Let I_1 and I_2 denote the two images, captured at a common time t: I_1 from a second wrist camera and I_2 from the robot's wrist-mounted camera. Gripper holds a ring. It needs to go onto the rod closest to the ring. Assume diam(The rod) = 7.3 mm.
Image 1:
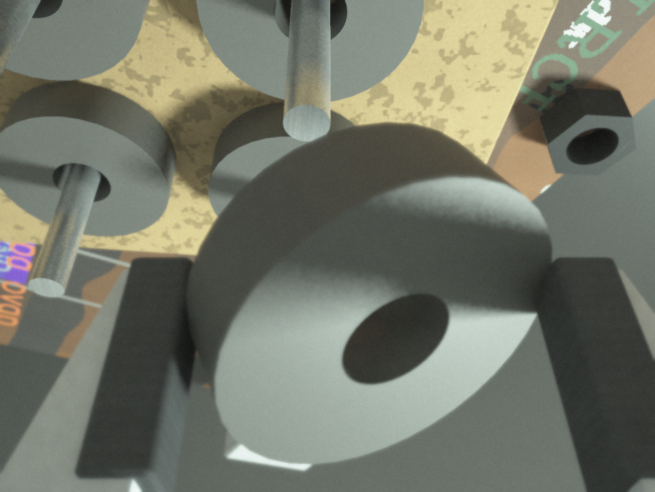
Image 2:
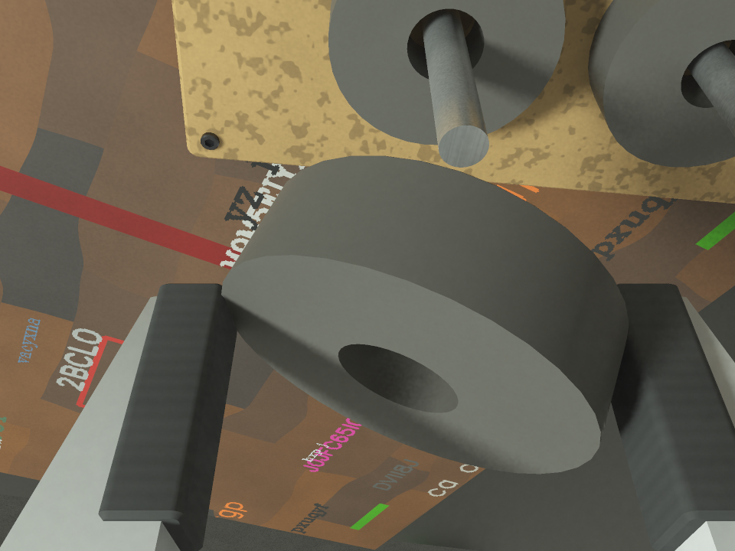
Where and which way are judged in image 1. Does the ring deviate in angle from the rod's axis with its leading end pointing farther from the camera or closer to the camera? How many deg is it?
farther, 13°
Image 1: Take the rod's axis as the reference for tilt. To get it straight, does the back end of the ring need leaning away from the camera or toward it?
Away from the camera
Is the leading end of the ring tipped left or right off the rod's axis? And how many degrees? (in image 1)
left, 24°
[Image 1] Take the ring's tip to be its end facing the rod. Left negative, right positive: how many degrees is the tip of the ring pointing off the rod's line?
-24°
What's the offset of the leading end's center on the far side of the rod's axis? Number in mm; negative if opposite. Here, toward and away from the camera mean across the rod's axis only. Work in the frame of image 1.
0.3
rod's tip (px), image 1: [306, 123]
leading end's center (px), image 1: [349, 274]
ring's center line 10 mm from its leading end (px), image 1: [387, 327]
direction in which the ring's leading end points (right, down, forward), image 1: [-0.40, -0.58, 0.71]
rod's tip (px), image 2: [463, 146]
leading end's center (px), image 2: [437, 287]
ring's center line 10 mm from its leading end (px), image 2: [405, 361]
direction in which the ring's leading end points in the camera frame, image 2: [0.40, -0.79, 0.47]
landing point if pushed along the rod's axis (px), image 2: [422, 145]
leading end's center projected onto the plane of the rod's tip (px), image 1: [345, 125]
